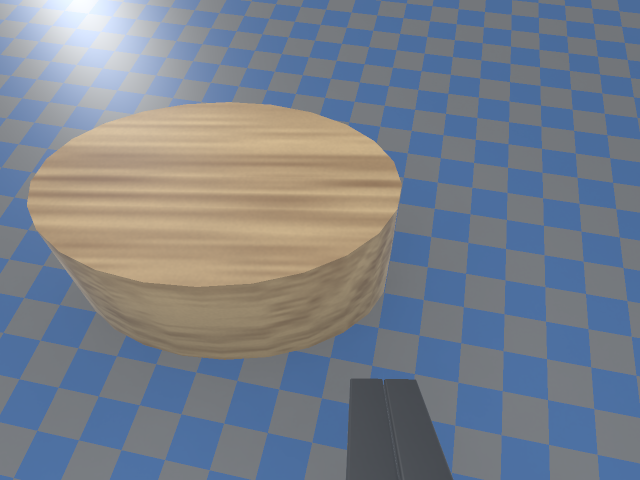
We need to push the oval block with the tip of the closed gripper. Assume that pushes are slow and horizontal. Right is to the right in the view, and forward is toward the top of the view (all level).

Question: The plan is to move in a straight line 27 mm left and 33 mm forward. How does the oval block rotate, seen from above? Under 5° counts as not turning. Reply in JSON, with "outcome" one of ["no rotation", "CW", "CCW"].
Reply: {"outcome": "no rotation"}

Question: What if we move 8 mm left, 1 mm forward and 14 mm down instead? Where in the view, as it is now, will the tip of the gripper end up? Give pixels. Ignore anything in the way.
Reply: [341, 428]

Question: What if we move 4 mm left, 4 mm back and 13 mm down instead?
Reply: [361, 452]
